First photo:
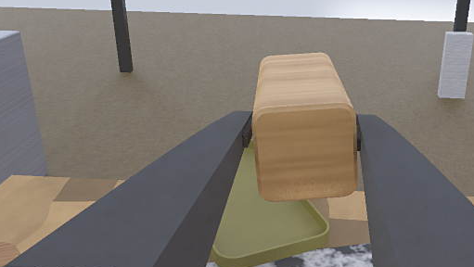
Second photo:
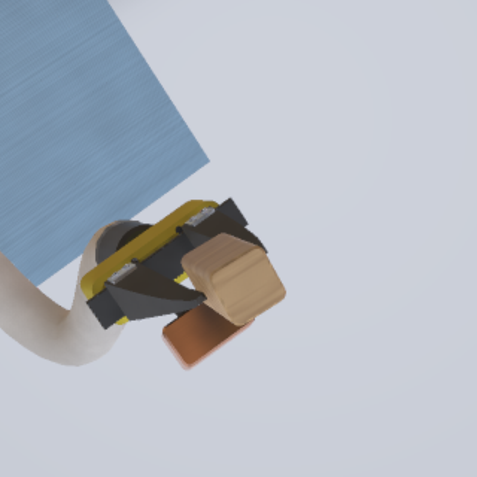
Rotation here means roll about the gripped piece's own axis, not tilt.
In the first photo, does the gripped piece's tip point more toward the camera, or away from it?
Away
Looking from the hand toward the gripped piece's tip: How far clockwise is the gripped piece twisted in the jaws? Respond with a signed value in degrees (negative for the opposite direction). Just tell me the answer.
-4
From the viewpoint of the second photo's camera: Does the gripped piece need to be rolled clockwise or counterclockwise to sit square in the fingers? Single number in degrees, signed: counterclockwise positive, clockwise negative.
4
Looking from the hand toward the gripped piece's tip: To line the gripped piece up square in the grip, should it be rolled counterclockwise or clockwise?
Clockwise
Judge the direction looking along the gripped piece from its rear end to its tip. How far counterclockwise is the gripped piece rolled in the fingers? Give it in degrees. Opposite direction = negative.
4
